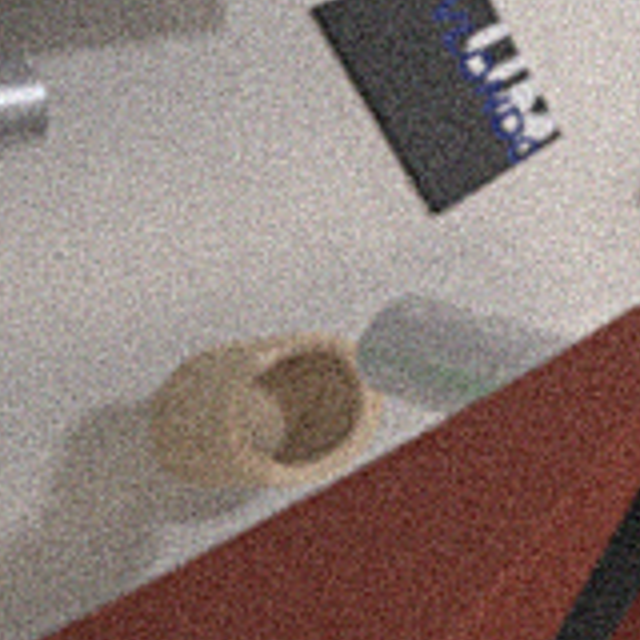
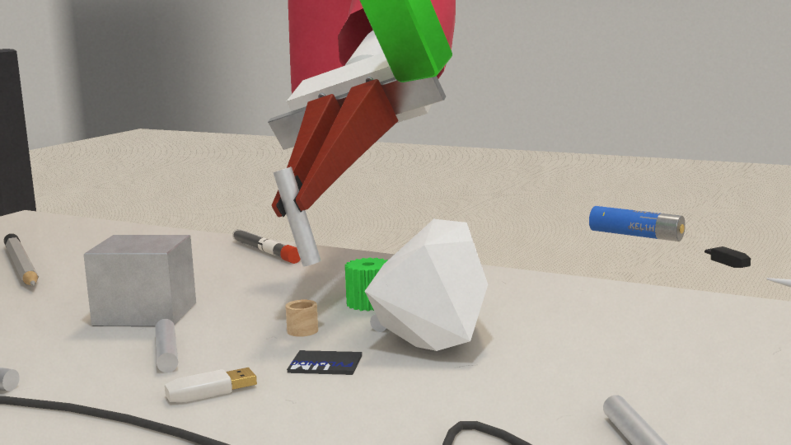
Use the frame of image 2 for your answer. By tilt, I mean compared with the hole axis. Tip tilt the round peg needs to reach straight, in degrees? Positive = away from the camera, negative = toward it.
+9°
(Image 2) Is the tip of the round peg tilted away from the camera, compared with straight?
No
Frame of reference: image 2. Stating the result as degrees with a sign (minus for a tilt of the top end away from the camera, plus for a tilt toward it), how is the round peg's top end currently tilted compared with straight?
-9°
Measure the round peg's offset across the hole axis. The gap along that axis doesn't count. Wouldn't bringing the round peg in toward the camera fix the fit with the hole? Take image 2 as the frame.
No
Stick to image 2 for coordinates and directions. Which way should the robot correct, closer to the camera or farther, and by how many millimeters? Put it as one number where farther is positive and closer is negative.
+1.4 mm
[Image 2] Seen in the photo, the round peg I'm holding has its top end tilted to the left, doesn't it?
Yes
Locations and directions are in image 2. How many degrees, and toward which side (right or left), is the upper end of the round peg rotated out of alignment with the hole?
14° to the left
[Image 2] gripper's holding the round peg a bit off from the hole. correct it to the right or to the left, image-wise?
to the left
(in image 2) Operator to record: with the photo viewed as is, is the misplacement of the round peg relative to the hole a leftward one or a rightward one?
Rightward
